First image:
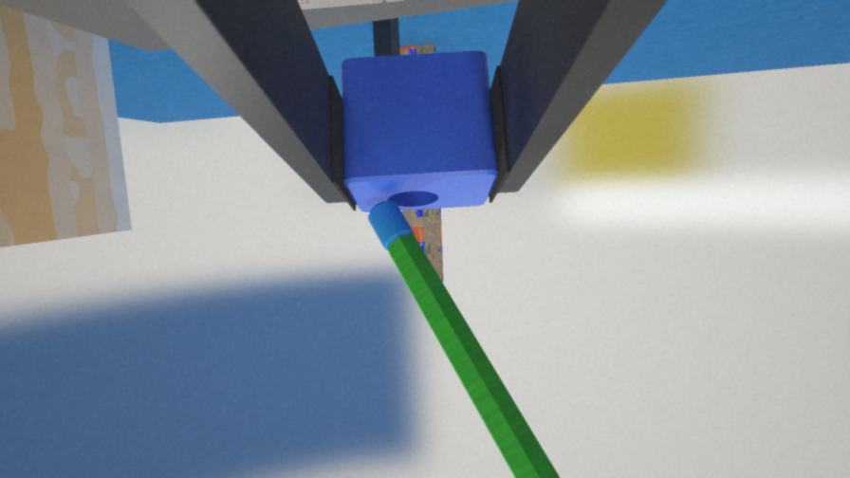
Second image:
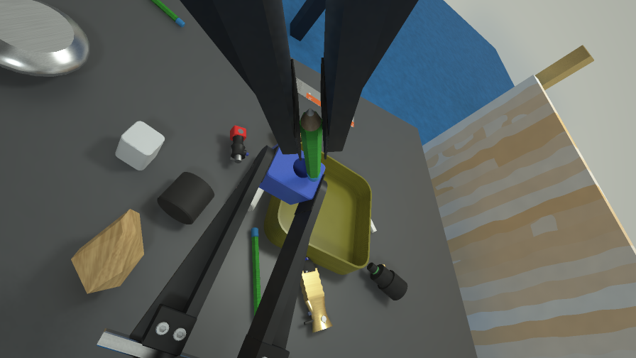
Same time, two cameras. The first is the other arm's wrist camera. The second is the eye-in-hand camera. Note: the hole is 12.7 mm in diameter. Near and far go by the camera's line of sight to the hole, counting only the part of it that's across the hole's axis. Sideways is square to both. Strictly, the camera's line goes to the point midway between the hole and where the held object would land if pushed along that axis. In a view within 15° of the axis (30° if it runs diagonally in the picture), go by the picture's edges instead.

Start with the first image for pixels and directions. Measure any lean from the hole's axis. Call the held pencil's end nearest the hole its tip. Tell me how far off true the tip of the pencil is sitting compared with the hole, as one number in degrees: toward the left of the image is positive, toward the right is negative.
25°
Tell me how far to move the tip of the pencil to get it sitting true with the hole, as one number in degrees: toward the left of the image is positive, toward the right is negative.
-25°
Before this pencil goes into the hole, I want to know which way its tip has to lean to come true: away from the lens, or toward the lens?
Toward the lens
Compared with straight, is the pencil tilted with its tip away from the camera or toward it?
It's tilted with its tip away from the camera.
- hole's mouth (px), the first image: [413, 199]
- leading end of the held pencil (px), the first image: [380, 209]
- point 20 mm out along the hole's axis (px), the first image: [417, 280]
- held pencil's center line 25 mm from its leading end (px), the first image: [431, 295]
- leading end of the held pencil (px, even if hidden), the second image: [313, 175]
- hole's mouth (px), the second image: [302, 167]
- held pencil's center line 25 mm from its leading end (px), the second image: [313, 167]
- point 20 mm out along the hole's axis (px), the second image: [318, 160]
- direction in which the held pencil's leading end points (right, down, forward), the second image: [0.00, 0.18, 0.98]
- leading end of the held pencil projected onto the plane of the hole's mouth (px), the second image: [311, 176]
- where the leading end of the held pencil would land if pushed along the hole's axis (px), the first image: [380, 199]
